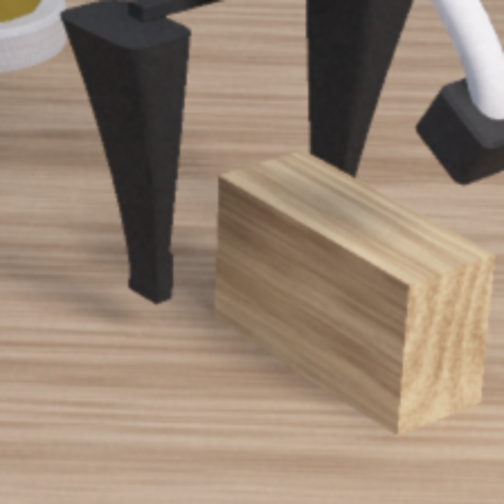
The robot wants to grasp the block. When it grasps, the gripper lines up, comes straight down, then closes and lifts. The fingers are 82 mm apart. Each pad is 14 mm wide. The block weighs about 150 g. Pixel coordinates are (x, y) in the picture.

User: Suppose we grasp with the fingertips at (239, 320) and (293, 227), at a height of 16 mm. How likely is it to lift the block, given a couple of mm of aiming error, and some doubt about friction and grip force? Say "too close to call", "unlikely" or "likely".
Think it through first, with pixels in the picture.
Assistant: Way in: clear.
The fingers overlap it by 44 mm from their tips.
They meet a corner or a slope.
That's too steep for friction to hold.
Answer: unlikely
